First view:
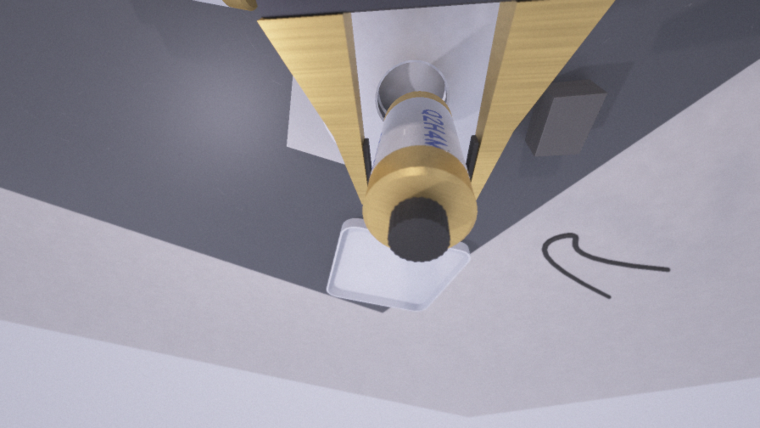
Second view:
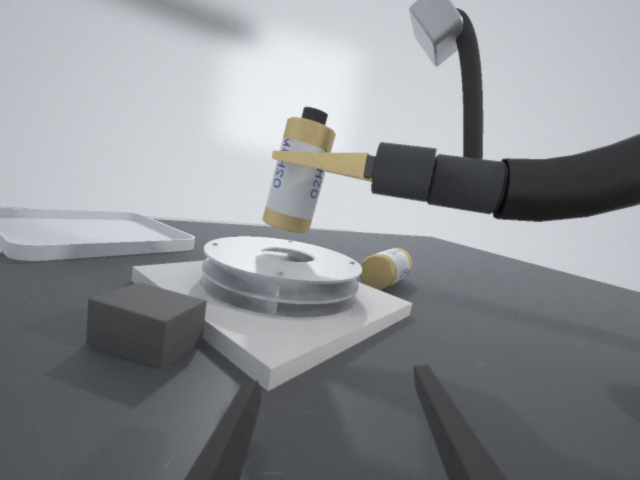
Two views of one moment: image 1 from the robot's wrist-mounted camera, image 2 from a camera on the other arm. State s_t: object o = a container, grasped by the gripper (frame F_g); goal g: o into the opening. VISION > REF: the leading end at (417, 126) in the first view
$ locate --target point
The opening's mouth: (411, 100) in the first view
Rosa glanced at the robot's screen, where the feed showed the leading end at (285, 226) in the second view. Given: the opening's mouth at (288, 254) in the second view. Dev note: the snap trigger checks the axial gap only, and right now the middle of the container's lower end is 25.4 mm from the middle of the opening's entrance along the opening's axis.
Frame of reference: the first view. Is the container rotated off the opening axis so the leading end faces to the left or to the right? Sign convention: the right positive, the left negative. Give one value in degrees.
1
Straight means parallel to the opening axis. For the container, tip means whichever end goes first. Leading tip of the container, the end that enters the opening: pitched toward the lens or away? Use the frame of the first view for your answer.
Away
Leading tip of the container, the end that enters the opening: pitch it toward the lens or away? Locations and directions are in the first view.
Toward the lens
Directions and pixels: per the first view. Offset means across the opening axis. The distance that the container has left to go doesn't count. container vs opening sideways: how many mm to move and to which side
3.0 mm, left
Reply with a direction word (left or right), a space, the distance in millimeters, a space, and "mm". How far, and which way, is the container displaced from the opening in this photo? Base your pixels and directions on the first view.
right 3.0 mm
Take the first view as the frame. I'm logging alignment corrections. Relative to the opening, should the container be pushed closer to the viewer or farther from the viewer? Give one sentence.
It should be pushed closer to the viewer.
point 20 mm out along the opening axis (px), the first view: (412, 113)
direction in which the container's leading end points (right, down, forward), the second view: [-0.28, 0.95, 0.16]
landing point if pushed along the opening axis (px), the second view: (281, 253)
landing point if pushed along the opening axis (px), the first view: (416, 109)
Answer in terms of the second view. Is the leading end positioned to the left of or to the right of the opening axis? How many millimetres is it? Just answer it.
left, 6.9 mm
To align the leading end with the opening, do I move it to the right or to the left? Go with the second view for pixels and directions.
right
